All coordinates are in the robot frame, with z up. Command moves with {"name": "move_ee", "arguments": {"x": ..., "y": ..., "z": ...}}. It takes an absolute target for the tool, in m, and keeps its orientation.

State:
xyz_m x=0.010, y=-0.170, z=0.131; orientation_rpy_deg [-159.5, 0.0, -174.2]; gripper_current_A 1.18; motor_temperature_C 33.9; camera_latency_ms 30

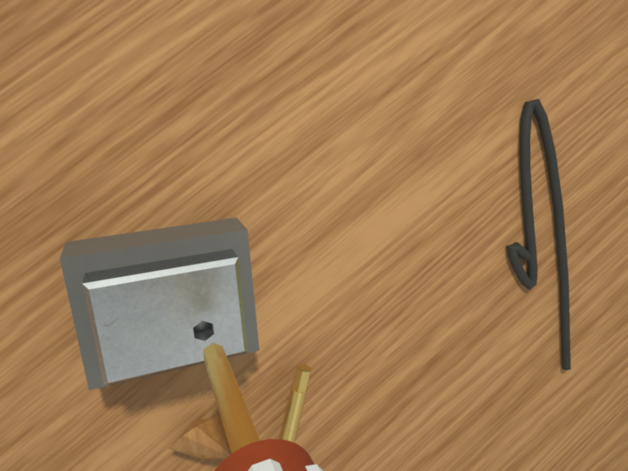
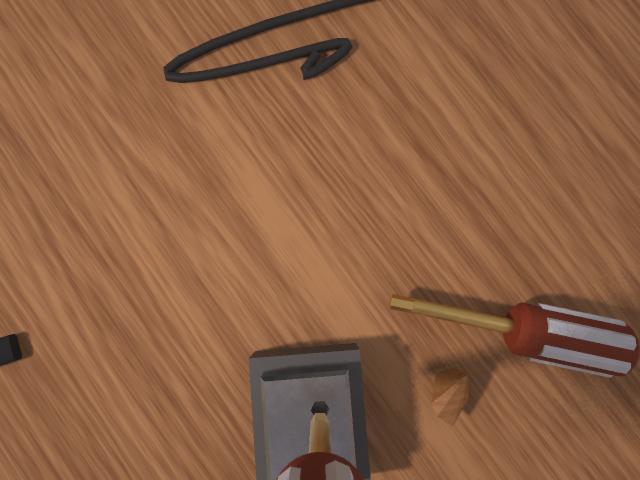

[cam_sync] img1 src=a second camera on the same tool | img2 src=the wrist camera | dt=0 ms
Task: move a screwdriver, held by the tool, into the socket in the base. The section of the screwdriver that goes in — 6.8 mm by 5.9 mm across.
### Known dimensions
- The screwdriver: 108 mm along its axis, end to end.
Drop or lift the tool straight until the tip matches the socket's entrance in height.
{"name": "move_ee", "arguments": {"x": 0.010, "y": -0.170, "z": 0.116}}
